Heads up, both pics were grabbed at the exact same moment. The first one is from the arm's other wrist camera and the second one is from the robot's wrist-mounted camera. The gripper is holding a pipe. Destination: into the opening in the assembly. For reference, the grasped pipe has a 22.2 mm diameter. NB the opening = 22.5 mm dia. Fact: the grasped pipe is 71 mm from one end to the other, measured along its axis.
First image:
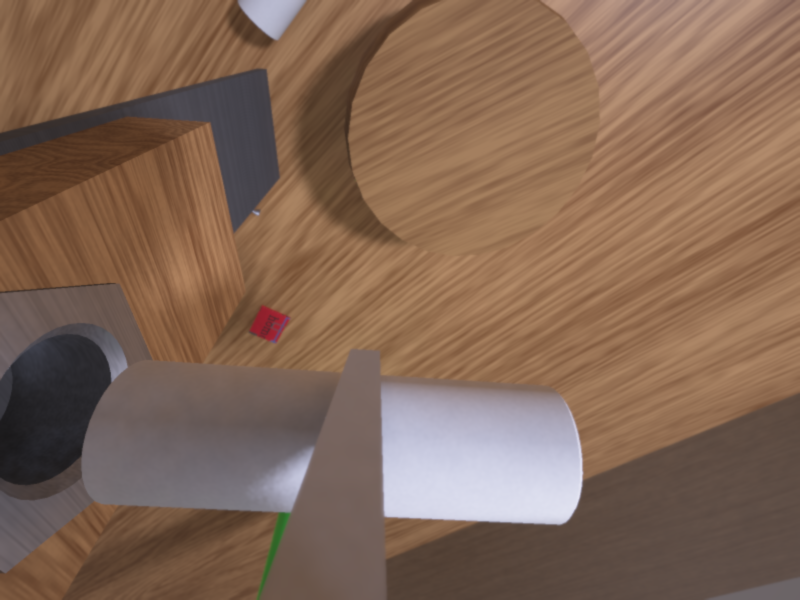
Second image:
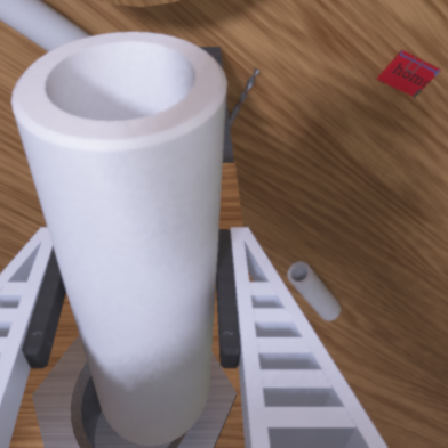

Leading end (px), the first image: (135,427)
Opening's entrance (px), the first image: (71,405)
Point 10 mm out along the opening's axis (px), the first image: (136,408)
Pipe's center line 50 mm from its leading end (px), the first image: (433,444)
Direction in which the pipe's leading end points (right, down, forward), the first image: [-1.00, -0.08, -0.05]
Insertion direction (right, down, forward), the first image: [-1.00, -0.05, -0.04]
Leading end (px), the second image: (154,376)
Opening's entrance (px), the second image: (133,394)
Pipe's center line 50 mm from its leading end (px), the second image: (136,208)
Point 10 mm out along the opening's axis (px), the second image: (128,372)
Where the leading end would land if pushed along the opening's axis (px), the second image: (157,394)
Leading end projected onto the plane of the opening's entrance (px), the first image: (84,426)

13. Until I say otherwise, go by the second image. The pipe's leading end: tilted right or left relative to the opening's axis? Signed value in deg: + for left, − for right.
1

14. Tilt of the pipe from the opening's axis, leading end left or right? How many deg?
Left, 1 degree

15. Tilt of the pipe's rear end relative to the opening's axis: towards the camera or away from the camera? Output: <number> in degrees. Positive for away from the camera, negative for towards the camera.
-1

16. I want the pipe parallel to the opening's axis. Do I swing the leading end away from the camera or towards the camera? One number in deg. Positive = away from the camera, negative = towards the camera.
-1

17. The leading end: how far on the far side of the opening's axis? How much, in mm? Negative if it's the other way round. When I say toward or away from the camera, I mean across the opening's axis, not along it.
-1.6
